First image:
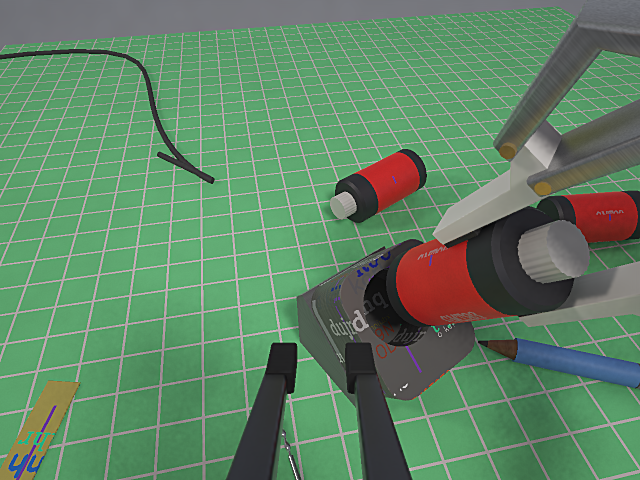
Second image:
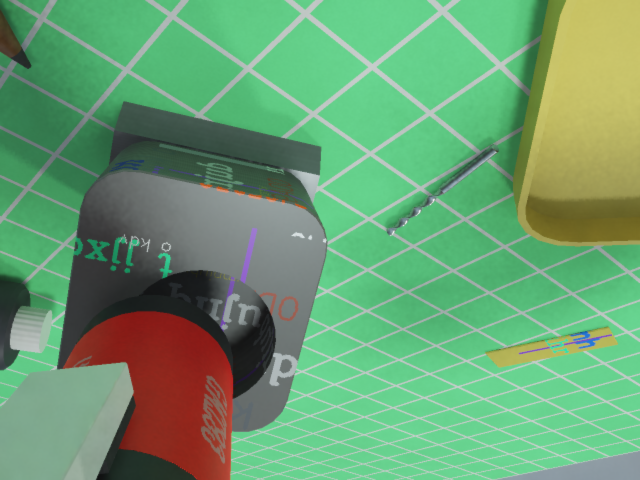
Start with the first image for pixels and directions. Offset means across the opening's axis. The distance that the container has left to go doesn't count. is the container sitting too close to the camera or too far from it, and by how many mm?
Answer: too far from the camera, 8.4 mm

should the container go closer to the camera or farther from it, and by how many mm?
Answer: closer to the camera, 8.4 mm

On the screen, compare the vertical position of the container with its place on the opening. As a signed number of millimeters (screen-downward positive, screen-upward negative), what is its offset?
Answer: -6.8 mm
